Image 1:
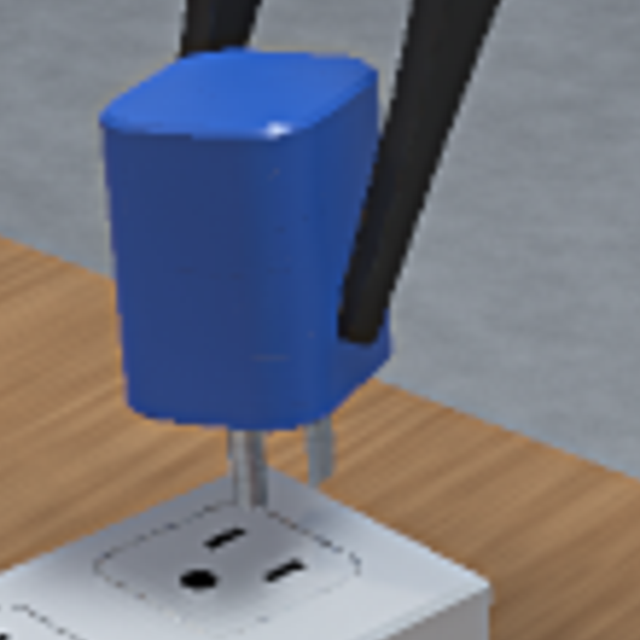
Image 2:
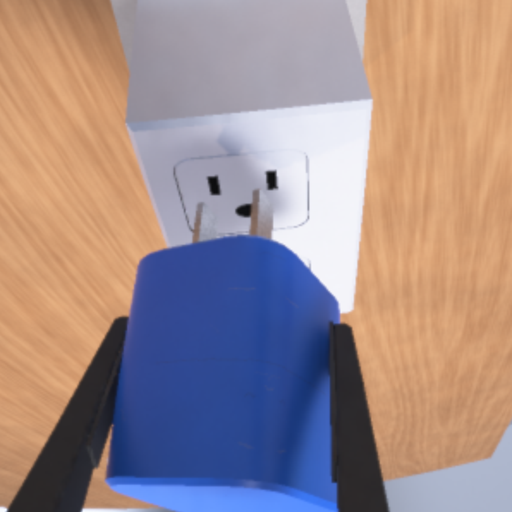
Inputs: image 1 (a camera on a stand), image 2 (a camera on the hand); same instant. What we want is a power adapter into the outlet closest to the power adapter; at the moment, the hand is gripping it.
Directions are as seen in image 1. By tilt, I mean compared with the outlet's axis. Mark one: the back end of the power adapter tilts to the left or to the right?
left
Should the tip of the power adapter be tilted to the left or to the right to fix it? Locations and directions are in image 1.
The tip should be tilted to the left.
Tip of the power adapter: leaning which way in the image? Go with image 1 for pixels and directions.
Right
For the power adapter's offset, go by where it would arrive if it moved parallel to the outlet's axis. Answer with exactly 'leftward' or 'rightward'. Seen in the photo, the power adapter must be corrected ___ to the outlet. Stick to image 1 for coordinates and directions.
leftward
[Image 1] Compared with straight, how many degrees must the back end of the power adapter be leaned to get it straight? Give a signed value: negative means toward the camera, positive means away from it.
-6°
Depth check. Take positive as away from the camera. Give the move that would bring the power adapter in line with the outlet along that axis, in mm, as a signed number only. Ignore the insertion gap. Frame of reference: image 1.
-5
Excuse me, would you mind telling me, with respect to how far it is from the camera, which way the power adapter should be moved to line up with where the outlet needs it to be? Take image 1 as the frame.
Nearer the camera
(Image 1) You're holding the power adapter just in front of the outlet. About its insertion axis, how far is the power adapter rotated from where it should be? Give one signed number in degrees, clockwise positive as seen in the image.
-23°
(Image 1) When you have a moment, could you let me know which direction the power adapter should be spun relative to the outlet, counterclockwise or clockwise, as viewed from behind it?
Clockwise
